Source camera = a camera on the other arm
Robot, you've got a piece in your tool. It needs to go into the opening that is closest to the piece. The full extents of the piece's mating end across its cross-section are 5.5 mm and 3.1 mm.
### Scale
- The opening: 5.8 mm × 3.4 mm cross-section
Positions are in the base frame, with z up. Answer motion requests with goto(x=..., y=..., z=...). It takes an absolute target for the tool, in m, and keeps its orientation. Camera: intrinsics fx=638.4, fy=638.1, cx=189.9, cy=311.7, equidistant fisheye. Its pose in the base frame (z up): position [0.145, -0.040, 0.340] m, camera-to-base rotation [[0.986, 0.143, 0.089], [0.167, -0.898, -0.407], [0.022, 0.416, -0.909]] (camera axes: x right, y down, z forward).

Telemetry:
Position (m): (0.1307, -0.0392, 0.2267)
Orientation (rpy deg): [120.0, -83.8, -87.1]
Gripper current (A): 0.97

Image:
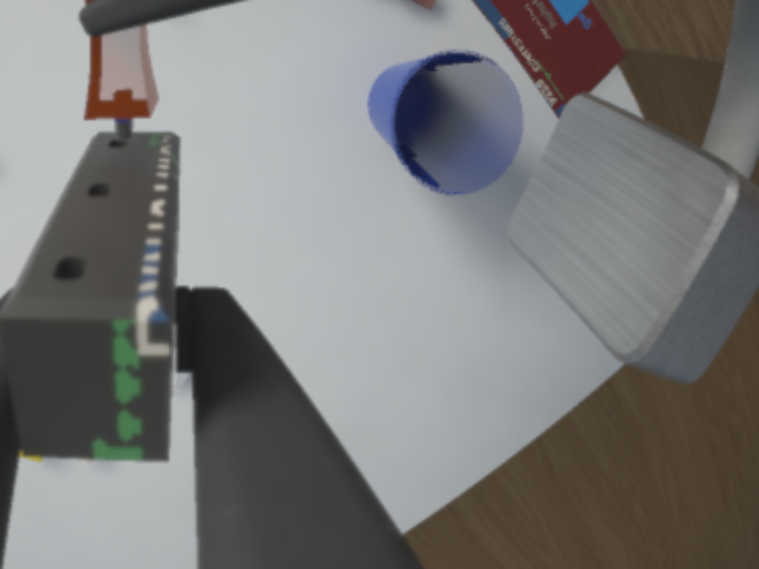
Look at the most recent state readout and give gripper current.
0.97 A
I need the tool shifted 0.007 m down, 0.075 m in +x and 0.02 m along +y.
goto(x=0.2057, y=-0.0192, z=0.2197)
